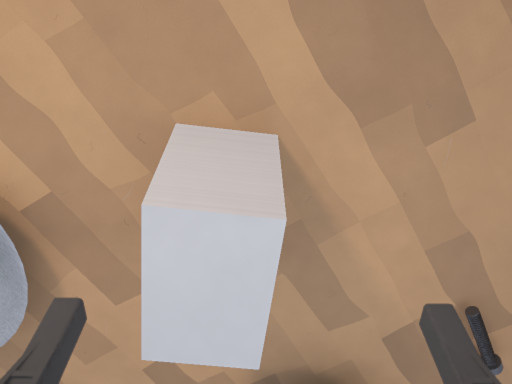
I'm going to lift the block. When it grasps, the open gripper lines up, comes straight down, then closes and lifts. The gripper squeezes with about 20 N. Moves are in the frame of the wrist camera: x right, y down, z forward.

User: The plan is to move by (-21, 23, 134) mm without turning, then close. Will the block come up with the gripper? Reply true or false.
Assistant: true

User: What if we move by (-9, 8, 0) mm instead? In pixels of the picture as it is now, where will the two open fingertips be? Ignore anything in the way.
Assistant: (54, 335) and (390, 340)

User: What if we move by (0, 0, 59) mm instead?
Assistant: (136, 273) and (371, 277)

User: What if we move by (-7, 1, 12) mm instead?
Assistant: (78, 302) and (387, 307)

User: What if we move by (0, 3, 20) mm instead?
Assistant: (107, 301) and (400, 306)

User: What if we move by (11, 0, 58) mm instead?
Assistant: (160, 274) and (396, 278)
